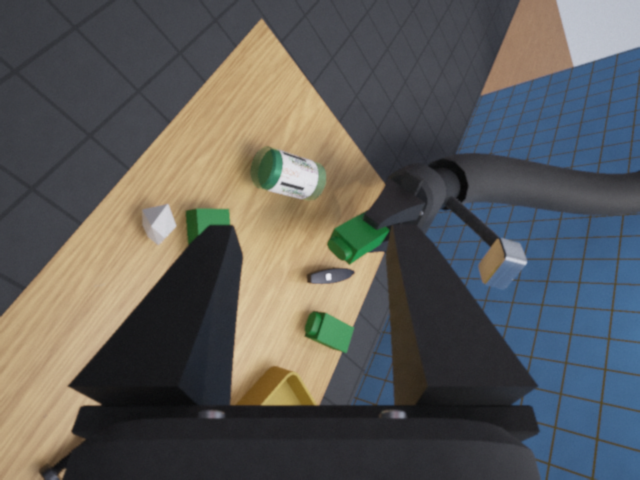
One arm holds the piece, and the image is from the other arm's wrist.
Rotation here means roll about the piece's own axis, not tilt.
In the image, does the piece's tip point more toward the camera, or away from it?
Toward

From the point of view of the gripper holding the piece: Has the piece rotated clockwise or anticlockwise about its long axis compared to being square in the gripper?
Anticlockwise
